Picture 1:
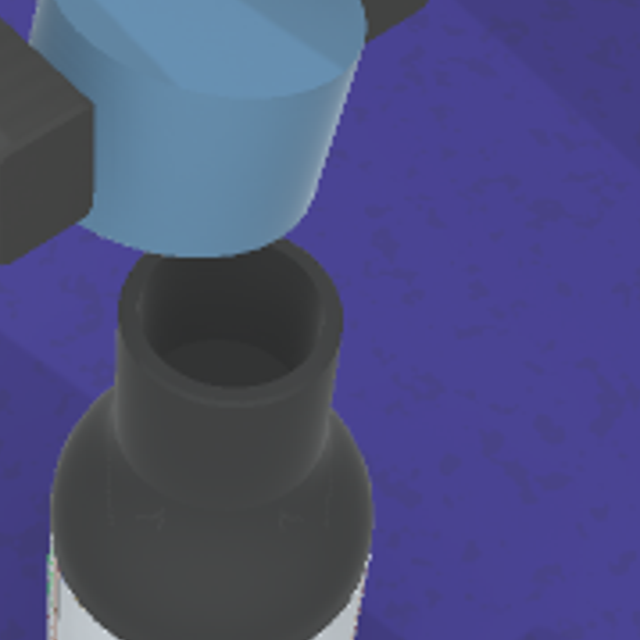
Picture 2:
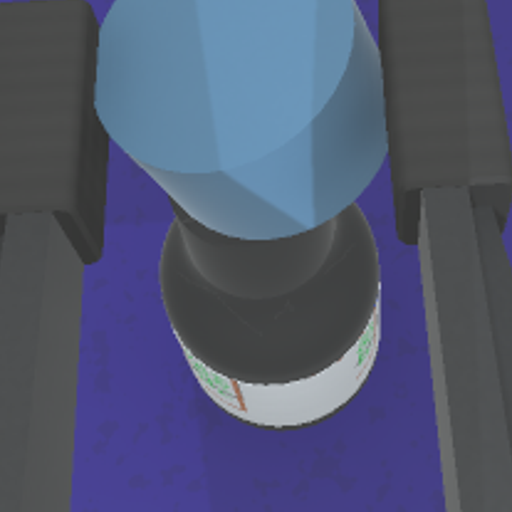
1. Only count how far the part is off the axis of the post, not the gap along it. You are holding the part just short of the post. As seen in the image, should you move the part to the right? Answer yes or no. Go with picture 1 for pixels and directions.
Yes
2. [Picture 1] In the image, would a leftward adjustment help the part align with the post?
No
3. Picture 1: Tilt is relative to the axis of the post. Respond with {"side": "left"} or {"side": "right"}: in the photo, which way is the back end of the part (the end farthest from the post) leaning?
{"side": "right"}
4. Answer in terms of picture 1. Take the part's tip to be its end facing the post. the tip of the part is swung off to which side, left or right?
left
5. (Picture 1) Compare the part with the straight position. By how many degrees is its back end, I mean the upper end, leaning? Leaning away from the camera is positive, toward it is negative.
+10.3°
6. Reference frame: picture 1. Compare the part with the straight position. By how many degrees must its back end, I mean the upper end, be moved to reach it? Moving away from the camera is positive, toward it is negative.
-10.3°
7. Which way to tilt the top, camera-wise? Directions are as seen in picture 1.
Toward the camera.
